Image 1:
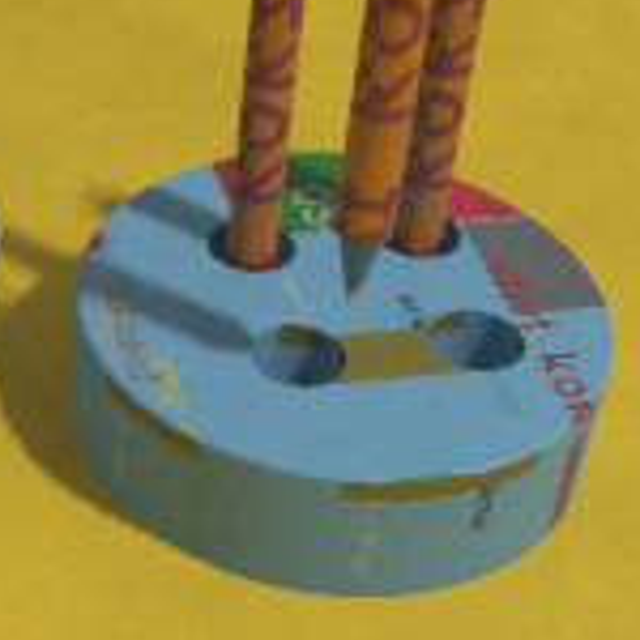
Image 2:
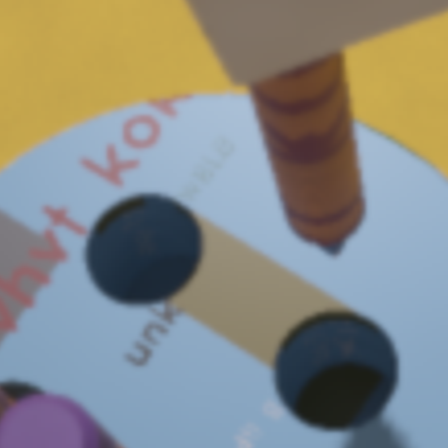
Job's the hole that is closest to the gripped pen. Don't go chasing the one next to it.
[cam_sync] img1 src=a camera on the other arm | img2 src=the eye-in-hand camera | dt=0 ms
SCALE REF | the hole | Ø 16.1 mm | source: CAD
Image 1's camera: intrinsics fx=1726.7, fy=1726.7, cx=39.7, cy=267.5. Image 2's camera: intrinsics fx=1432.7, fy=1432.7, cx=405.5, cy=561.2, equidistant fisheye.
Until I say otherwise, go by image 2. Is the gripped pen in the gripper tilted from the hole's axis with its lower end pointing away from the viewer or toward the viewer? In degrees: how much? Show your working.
If it were straight, the gripped pen would be seen about 21° from end-on
It's seen about 21° from end-on
Its top leans 21 - 21 = 0°
Final answer: 0°

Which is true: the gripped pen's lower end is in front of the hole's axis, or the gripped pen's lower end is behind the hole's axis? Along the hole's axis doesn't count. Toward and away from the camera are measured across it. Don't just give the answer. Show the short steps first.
Image 2: lower end at (335,255), hole at (336,370)
Image 1: lower end at (350,306), hole at (297,355)
Let g be the gap along the axis, d the offset away from image 2's camera, and s the offset to the right in image 2
s ≈ 3.2 mm
In image 2 it looks 13.1 mm out along the axis: 0.28 g + 0.96 d - 0.03 s = 13.1
In image 1 it looks 8.7 mm out along the axis: 0.78 g - 0.24 d - 0.58 s = 8.7
Solving: g = 16.3 mm, d = 9.0 mm
Final answer: Behind

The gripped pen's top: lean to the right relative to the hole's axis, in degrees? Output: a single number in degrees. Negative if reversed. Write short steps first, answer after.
Lower end at (335,255)
30 mm back along its center line: (312,150)
If it were straight, that would be at (312,150)
The difference has a component of 0.0 px to the right
At about 10.24 px/mm, that's 0.0 / 10.24 = 0.0 mm
Its top leans asin(0.0 / 30) = 0° that way
Final answer: 0
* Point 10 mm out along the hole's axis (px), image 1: (304,307)
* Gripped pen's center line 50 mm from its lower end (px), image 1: (394,22)
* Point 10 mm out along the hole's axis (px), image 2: (329,347)
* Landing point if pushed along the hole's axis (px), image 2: (344,299)
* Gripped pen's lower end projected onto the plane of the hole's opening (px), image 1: (337,386)

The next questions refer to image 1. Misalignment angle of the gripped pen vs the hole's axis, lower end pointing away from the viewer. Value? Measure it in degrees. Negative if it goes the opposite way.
0

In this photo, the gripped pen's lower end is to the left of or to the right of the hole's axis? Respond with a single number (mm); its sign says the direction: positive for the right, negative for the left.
+7.1

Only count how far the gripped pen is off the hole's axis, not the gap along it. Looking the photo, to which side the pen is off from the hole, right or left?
Right
